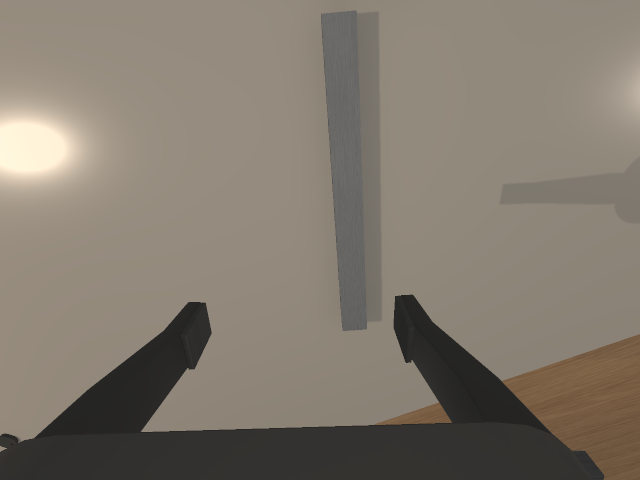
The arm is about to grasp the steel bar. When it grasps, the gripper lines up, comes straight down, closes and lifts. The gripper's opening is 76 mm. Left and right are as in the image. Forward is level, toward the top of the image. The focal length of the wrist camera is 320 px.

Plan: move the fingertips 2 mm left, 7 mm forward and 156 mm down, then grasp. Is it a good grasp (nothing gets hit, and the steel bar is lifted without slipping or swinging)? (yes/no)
no

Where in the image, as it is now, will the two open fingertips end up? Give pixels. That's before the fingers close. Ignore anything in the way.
(264, 201) and (352, 198)
